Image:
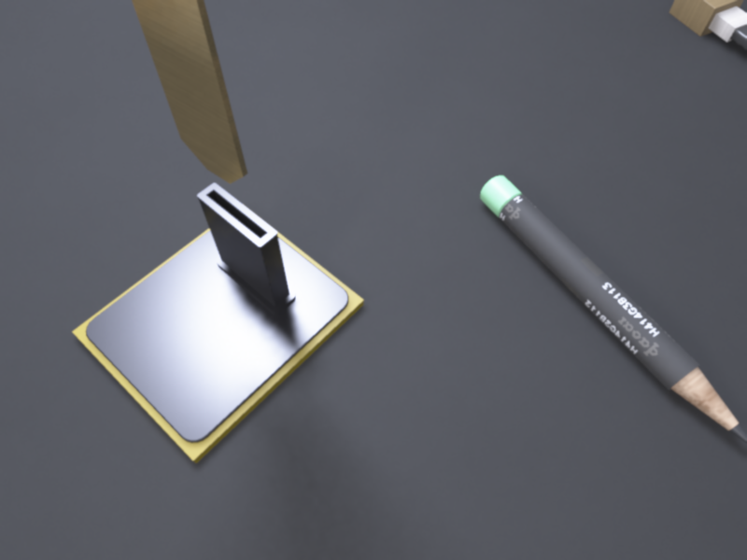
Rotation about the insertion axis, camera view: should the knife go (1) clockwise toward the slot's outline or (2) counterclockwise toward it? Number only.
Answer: 1
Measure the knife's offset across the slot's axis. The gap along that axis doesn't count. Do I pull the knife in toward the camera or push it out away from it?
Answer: Push it out away from the camera, 6 mm.
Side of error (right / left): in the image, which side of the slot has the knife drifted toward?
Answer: Left
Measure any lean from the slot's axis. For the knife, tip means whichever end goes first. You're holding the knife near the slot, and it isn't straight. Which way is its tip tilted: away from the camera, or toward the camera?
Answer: toward
